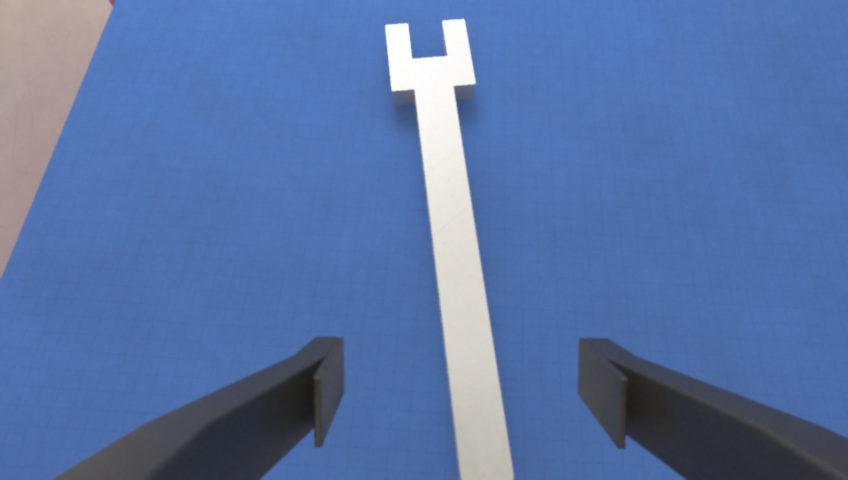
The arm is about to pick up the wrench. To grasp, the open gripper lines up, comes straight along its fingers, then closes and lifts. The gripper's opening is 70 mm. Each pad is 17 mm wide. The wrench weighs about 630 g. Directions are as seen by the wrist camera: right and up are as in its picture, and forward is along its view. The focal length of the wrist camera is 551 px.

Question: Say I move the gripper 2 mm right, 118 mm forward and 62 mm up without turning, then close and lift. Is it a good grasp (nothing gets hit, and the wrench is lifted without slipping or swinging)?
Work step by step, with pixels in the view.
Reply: Open fingertips: [381, 193] and [517, 193]
Their height above the table: 12 mm
Way in: clear.
The fingers overlap it by 6 mm from their tips.
Width at the pads: 22 mm
Once gripped, the pads press on it about 10° from head-on.
Weight: about 630 g
Center of mass: [447, 196]
The pads can hold that.
Answer: Yes.
